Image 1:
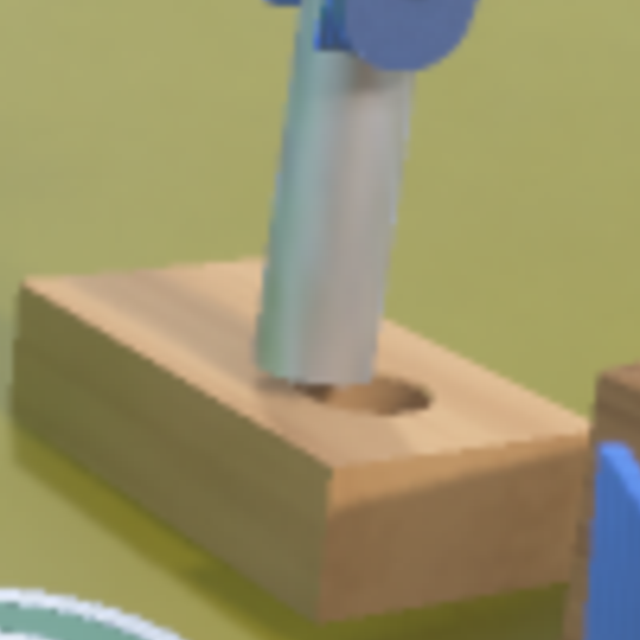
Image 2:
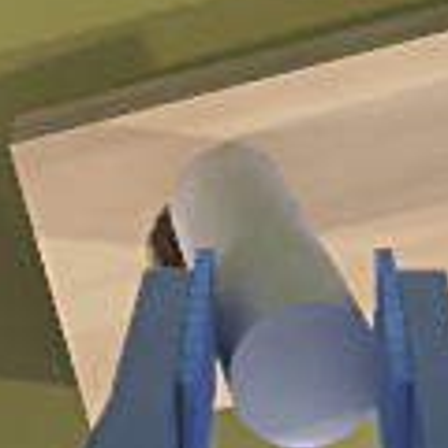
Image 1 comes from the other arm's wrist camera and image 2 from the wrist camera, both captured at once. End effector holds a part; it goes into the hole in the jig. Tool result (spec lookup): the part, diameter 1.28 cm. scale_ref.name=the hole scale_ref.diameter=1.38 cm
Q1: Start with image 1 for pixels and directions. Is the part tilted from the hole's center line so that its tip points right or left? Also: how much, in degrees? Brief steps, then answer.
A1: Tip at (311, 369)
30 mm back along its center line: (351, 87)
If it were straight, that would be at (341, 89)
The difference has a component of 10.0 px right
At about 9.87 px/mm, that's 10.0 / 9.87 = 1.0 mm
Its rear end leans asin(1.0 / 30) = 2° that way, so its tip points left
Final answer: Left, 2 deg

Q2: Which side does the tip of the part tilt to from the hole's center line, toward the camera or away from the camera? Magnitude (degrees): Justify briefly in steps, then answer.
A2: If it were straight, the part would be seen about 72° from end-on
It's seen about 77° from end-on
Its rear end leans 77 - 72 = 5° away from the camera, so its tip points toward the camera
Final answer: Toward, 5 deg

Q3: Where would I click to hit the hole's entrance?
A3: (365, 391)

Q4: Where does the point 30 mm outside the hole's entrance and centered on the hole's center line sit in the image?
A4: (396, 113)

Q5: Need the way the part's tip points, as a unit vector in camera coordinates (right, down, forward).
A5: [-0.11, 0.97, 0.20]

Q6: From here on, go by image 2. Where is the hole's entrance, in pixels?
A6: (214, 250)

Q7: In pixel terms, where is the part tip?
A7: (230, 203)

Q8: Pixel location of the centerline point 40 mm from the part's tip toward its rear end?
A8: (294, 346)

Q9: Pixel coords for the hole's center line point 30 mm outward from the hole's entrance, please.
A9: (235, 339)

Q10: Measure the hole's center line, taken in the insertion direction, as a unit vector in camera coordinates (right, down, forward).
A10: [-0.12, -0.20, 0.97]

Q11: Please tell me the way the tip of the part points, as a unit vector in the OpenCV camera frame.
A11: [-0.18, -0.26, 0.95]

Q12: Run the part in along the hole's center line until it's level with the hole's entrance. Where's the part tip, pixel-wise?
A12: (228, 198)

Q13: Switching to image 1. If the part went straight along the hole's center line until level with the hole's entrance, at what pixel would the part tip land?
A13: (309, 387)
